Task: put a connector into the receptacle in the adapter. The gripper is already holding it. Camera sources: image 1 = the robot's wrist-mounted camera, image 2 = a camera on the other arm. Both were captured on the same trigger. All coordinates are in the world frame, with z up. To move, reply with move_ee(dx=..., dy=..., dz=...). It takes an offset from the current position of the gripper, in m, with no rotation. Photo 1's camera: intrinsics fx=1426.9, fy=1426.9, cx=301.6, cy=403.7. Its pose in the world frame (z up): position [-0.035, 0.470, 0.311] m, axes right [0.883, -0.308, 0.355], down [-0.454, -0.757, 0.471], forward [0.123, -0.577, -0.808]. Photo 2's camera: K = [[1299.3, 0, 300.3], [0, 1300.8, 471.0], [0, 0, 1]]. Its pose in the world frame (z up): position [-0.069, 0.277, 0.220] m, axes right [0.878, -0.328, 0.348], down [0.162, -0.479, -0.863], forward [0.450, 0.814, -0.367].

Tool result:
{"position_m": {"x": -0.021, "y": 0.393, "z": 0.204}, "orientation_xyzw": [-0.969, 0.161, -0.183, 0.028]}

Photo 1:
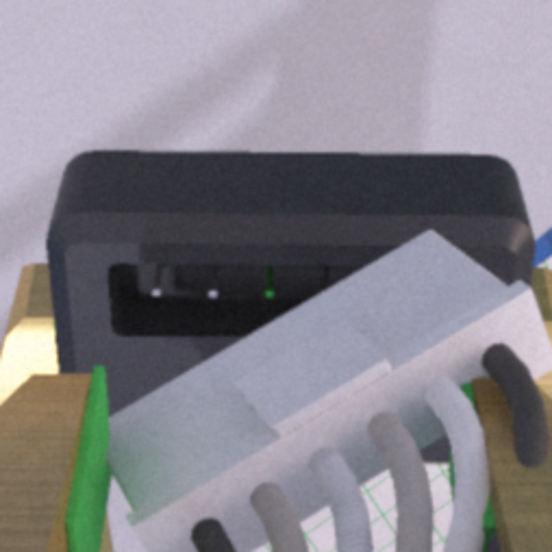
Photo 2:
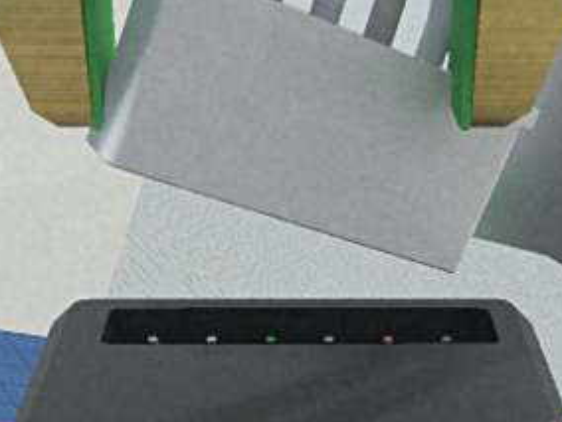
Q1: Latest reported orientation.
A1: [-0.969, 0.161, -0.183, 0.028]
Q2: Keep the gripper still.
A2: move_ee(dx=0.000, dy=0.000, dz=0.000)
